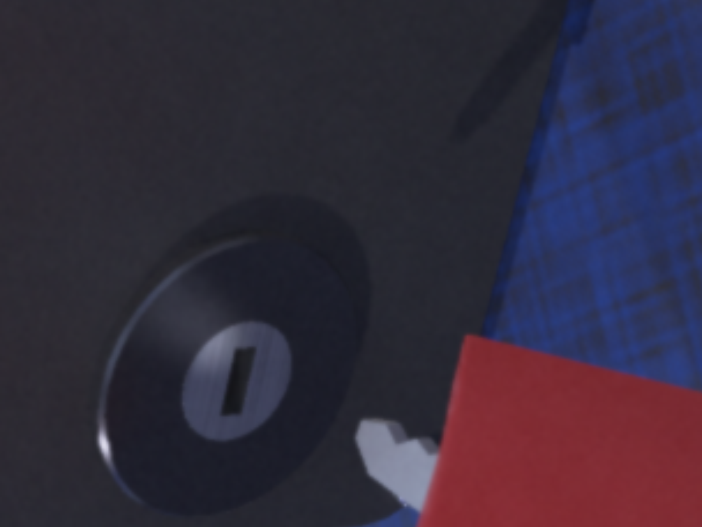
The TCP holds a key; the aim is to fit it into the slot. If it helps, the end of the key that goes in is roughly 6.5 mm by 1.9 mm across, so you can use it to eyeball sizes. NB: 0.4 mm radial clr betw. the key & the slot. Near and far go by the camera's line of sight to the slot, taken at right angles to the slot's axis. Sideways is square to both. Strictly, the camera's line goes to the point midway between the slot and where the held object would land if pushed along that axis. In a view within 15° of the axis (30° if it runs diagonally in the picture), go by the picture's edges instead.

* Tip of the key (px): (365, 428)
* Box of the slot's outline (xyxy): [219, 346, 256, 416]
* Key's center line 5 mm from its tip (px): (400, 453)
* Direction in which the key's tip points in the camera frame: [-0.71, -0.43, 0.56]
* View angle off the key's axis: 54°
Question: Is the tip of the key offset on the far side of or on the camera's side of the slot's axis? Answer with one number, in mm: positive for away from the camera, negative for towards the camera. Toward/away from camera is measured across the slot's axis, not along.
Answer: 6.7
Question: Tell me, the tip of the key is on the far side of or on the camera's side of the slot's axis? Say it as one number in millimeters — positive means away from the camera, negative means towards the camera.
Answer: 6.7
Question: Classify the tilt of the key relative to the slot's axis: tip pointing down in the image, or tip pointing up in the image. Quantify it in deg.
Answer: Up, 2°
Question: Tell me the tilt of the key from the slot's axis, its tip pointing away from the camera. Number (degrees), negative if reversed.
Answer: -6
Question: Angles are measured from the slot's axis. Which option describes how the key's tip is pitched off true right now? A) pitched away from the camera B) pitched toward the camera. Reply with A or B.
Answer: B
